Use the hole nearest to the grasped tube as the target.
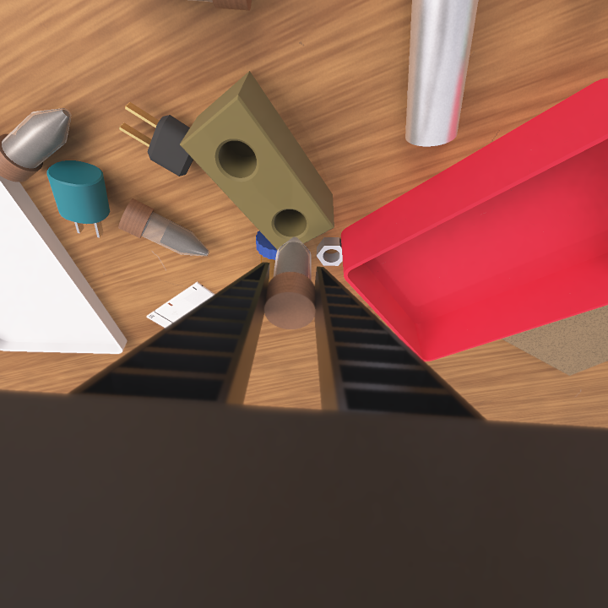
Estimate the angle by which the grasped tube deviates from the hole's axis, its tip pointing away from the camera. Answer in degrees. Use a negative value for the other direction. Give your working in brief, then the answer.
Tip at [294, 240]
50 mm back along its center line: [290, 298]
If it were straight, that would be at [289, 307]
The difference has a component of 8.1 px towards the camera
At about 1.45 px/mm, that's 8.1 / 1.45 = 5.6 mm
Its rear end leans asin(5.6 / 50) = 6° that way, so its tip points away from the camera
=> 6
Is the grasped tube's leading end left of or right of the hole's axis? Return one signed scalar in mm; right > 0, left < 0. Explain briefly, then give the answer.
Tip at [294, 240], hole at [290, 224]
Gap along the axis ≈ 11.7 mm
Pushed straight in, it lands at [295, 228]
Its miss has a component of 5.9 px right
Scale that way ≈ 1.71 px/mm
Offset = 5.9 / 1.71 = 3.5 mm
=> 3.5
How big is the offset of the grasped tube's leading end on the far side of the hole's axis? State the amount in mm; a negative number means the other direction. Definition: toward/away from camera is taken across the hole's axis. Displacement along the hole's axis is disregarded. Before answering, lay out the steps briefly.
Tip at [294, 240], hole at [290, 224]
Gap along the axis ≈ 11.7 mm
Pushed straight in, it lands at [295, 228]
Its miss has a component of 2.6 px away from the camera
Scale that way ≈ 1.43 px/mm
Offset = 2.6 / 1.43 = 1.8 mm
=> 1.8
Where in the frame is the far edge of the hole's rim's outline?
[289, 238]
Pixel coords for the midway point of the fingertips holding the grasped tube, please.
[292, 281]
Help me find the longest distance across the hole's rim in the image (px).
33 px
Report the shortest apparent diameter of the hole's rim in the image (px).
27 px
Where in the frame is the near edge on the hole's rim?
[291, 210]
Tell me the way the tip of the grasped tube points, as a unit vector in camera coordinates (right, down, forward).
[0.02, -0.67, 0.74]
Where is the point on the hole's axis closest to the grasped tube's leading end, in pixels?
[289, 237]
